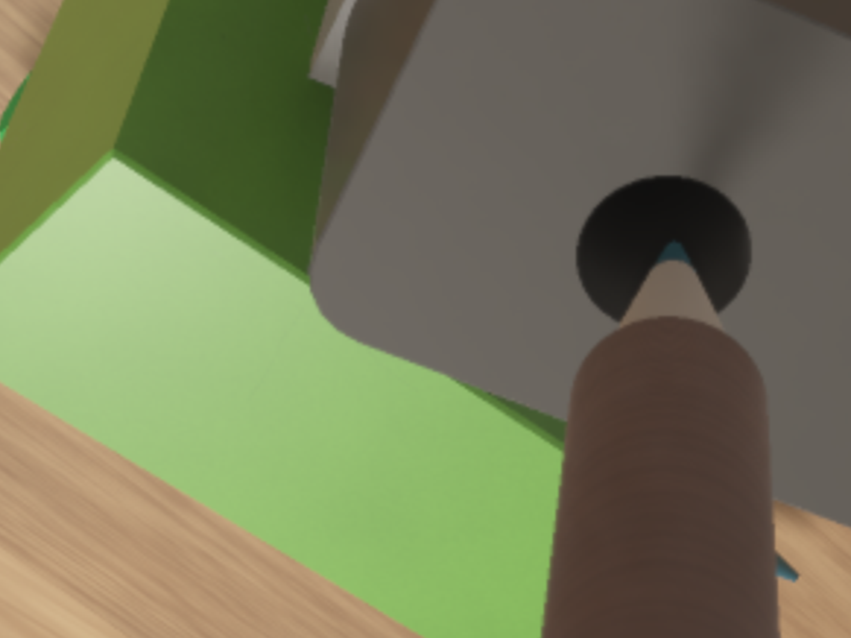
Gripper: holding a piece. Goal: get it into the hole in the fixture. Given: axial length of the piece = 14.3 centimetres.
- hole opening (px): (664, 254)
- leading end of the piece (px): (674, 250)
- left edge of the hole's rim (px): (576, 267)
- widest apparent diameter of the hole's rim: 176 px
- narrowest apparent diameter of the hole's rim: 155 px
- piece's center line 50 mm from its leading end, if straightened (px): (726, 603)
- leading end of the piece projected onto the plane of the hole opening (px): (672, 241)
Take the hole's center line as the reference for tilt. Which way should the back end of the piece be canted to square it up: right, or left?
It should be canted right.
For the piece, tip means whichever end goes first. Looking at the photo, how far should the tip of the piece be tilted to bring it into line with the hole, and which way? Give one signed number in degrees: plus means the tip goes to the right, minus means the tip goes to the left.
-4°
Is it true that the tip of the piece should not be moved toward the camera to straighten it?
No
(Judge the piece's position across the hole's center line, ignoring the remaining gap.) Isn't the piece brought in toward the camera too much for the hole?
Yes
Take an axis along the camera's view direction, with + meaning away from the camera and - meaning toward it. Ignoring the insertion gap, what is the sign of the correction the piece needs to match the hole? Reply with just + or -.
+
